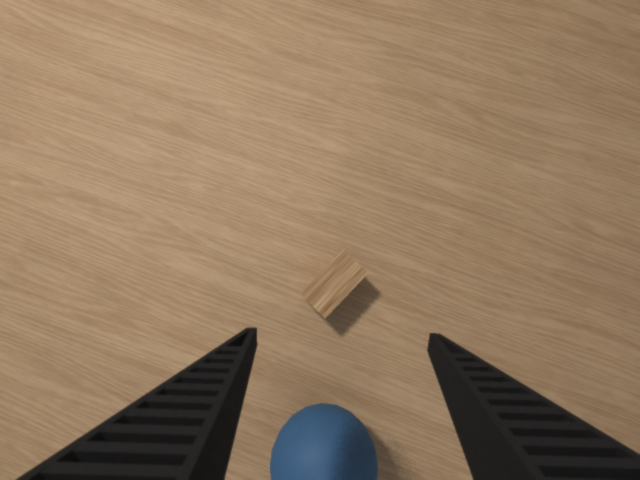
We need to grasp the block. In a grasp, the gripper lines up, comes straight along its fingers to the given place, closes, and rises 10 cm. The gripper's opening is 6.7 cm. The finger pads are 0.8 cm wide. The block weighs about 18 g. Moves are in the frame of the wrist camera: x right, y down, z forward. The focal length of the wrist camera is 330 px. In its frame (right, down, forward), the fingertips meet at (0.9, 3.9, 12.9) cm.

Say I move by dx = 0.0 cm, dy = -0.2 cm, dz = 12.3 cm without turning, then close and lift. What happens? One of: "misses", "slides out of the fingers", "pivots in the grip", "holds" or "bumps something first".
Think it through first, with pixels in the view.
Open fingertips: (288, 286) and (375, 289)
Their height above the table: 1.5 cm
Way in: clear.
The fingers overlap it by 1.5 cm from their tips.
Width at the pads: 4.1 cm
Once gripped, the pads press on it about 10° from head-on.
Weight: about 18 g
Center of mass: (333, 284)
The pads can hold that.
Answer: holds

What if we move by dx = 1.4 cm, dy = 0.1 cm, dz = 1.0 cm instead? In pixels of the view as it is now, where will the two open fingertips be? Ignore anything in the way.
(293, 332) and (453, 337)

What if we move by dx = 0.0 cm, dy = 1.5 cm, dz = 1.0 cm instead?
(261, 364) and (420, 369)

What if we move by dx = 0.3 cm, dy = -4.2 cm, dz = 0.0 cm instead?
(265, 228) and (436, 233)

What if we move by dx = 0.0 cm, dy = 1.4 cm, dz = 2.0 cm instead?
(265, 355) and (413, 360)
